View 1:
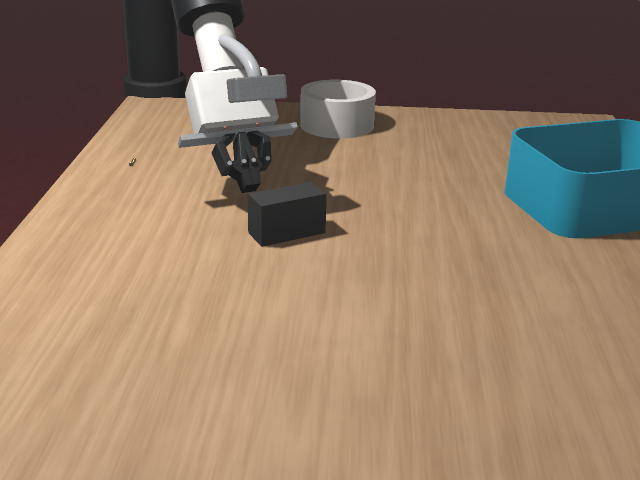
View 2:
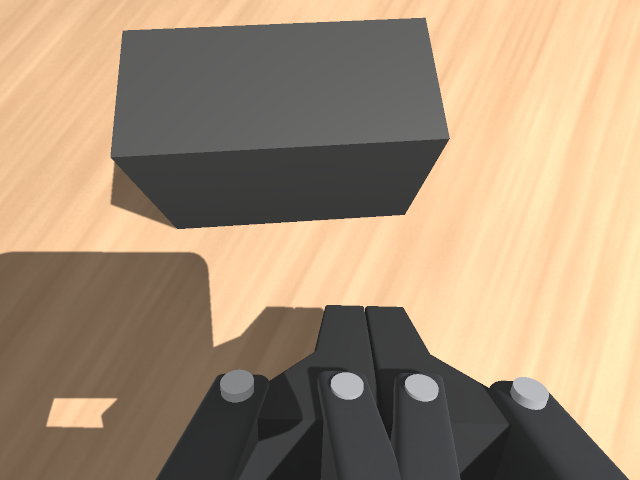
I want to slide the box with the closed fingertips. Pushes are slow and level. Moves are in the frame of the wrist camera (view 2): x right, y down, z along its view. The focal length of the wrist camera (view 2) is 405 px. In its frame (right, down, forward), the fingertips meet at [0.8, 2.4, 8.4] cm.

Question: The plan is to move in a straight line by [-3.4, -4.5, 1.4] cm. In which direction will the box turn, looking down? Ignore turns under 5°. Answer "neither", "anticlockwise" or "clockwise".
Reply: clockwise
